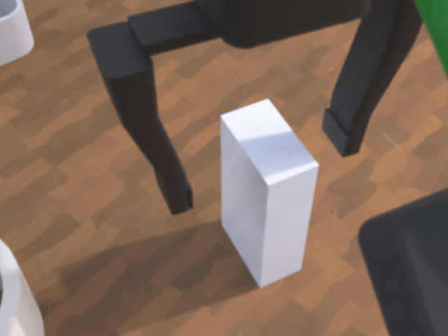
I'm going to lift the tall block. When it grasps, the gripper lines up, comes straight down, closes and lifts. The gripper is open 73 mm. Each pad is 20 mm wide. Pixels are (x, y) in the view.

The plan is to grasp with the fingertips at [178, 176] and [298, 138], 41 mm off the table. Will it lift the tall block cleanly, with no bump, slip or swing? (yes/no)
no
